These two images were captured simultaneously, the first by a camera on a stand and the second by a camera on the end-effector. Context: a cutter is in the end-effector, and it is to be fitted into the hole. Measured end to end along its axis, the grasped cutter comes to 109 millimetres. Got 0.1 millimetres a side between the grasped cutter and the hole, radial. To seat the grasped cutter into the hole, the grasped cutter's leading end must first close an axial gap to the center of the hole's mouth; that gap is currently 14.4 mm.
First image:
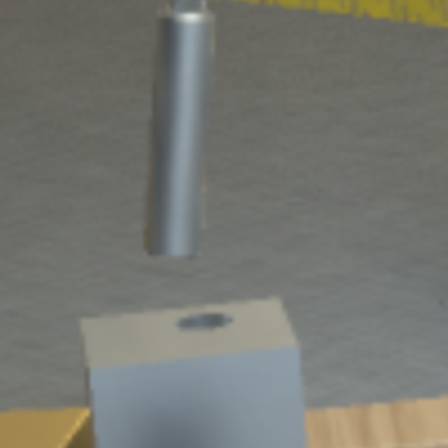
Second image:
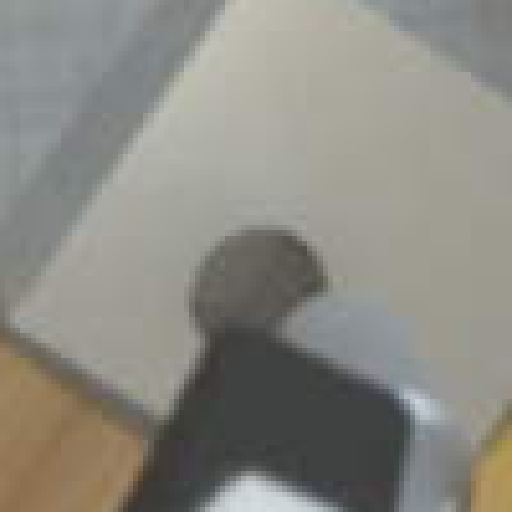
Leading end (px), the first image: (171, 255)
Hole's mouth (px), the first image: (203, 322)
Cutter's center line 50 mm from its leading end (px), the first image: (187, 6)
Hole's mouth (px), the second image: (259, 296)
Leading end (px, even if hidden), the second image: (340, 362)
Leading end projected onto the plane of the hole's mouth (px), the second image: (308, 325)
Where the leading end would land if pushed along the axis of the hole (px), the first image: (178, 324)
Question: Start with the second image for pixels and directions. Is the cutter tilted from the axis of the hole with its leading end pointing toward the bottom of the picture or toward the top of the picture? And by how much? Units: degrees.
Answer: Down, 3.7°
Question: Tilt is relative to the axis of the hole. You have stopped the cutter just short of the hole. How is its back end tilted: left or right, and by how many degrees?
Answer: Left, 7.7°
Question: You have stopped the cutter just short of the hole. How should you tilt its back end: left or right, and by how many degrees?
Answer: Right, 7.7°
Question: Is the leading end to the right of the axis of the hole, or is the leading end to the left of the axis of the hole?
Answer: Right
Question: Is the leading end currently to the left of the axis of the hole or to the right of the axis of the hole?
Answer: Right
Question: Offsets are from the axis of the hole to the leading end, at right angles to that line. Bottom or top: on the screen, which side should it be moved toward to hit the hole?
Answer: top
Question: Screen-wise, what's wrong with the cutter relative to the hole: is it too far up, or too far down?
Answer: It's too far down on the screen.
